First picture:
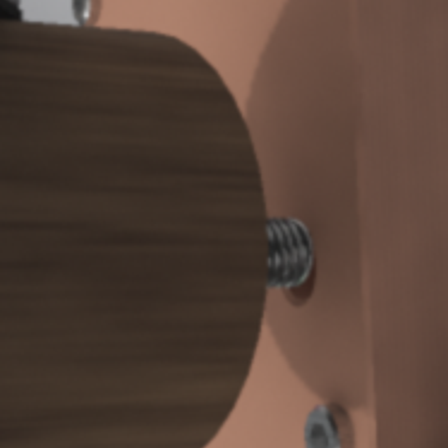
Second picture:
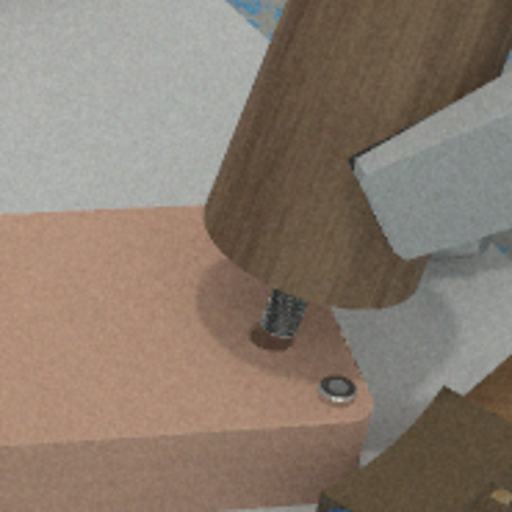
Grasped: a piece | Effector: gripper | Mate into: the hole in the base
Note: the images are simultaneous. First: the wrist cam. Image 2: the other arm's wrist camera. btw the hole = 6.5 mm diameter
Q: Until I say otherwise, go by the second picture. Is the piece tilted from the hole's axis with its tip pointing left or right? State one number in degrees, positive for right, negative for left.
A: -9
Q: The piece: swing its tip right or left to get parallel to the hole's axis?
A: Right
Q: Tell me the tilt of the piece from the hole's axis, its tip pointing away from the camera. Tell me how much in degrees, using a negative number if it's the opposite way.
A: -7
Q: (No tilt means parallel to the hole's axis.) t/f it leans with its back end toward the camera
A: false
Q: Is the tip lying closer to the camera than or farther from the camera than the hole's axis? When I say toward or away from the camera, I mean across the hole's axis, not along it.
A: Farther
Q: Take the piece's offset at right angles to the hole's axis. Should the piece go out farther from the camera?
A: No
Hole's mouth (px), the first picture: (295, 263)
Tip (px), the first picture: (293, 252)
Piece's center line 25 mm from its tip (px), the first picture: (28, 252)
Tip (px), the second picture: (277, 327)
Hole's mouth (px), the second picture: (271, 335)
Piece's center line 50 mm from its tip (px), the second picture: (390, 42)
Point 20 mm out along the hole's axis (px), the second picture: (290, 232)
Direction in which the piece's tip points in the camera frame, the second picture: [-0.24, 0.81, 0.53]
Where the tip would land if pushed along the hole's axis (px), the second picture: (277, 331)
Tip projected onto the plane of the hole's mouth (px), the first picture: (300, 252)
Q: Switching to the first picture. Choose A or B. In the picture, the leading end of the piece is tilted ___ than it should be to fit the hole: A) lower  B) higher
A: A
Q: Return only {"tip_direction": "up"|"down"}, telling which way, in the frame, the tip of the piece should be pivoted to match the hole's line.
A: {"tip_direction": "up"}
